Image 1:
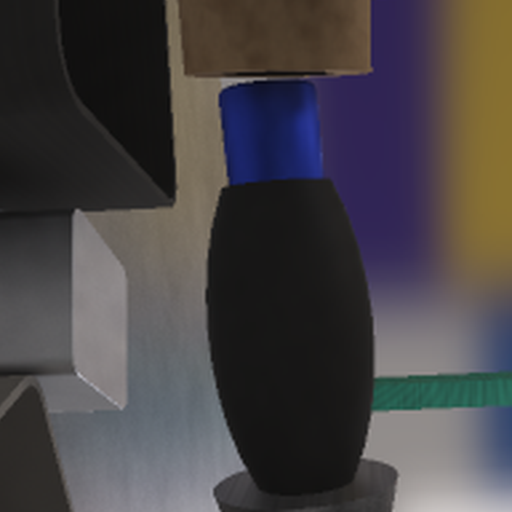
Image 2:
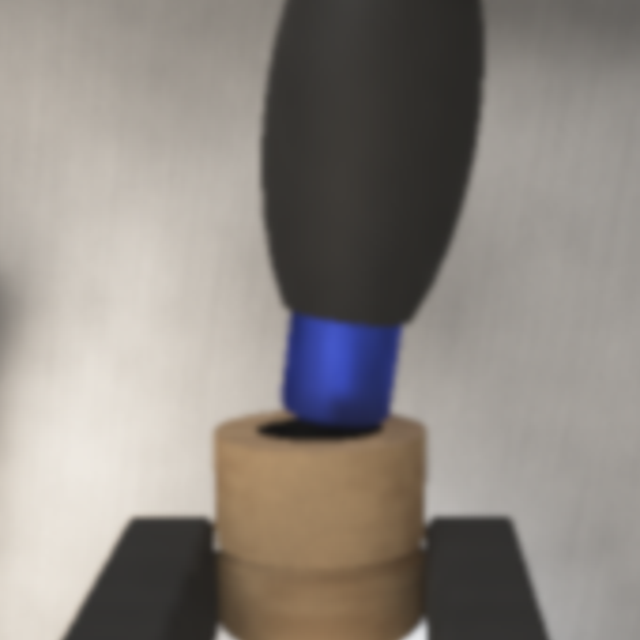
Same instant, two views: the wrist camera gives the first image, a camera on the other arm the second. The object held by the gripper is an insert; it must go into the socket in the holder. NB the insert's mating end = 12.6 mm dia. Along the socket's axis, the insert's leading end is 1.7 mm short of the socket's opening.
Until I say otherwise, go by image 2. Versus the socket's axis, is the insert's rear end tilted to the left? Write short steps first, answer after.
Tip at (334, 411)
30 mm back along its center line: (369, 137)
If it were straight, that would be at (332, 135)
The difference has a component of 36.4 px to the right
At about 9.43 px/mm, that's 36.4 / 9.43 = 3.9 mm
Its rear end leans asin(3.9 / 30) = 7° that way, so its tip points to the left
Answer: no

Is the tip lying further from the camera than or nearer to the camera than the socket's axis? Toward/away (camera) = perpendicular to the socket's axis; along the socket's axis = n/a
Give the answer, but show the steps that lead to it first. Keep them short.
Image 2: tip at (334, 411), socket at (320, 428)
Image 1: tip at (267, 88), socket at (278, 74)
Let g be the gap along the axis, d the offset away from image 2's camera, and s the offset to the right in image 2
s ≈ 1.7 mm
In image 2 it looks 1.9 mm out along the axis: 0.98 g + 0.21 d = 1.9
In image 1 it looks -1.5 mm across the axis (right is positive): -0.99 d - 0.12 s = -1.5
Solving: g = 1.7 mm, d = 1.3 mm
Answer: further

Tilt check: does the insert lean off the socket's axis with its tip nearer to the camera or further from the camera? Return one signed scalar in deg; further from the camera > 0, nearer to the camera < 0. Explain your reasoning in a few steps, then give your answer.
If it were straight, the insert would be seen about 79° from end-on
It's seen about 75° from end-on
Its rear end leans 79 - 75 = 4° nearer to the camera, so its tip points further from the camera
Answer: 4
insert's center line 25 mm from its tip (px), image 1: (287, 291)
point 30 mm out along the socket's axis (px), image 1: (289, 309)
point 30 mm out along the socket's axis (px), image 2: (317, 151)
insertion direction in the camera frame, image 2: [0.00, 0.97, 0.23]
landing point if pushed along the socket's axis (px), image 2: (334, 426)
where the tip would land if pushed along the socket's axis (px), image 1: (266, 73)

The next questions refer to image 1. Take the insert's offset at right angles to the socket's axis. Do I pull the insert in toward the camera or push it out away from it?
Push it out away from the camera, 1.5 mm.

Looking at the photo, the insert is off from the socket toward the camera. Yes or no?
Yes
